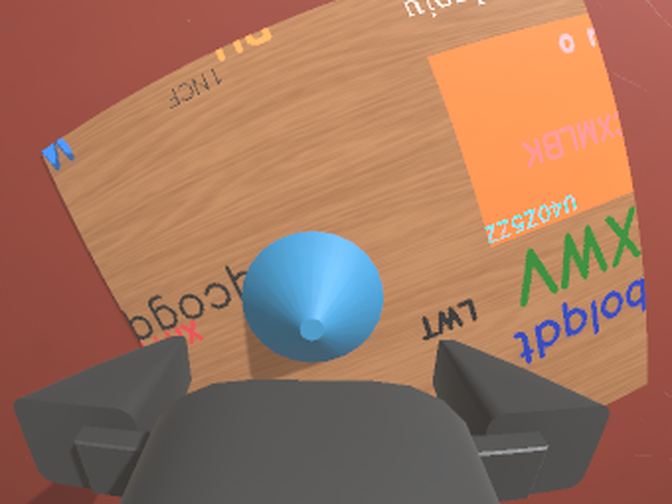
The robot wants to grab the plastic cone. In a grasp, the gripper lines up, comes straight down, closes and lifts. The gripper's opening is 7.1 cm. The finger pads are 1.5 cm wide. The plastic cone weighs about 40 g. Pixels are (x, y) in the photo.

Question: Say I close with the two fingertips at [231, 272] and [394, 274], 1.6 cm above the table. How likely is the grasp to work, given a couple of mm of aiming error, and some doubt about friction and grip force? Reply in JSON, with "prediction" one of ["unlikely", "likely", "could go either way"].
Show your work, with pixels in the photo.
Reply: Way in: clear.
The fingers overlap it by 0.7 cm from their tips.
They meet a corner or a slope.
That's too steep for friction to hold.
Answer: {"prediction": "unlikely"}
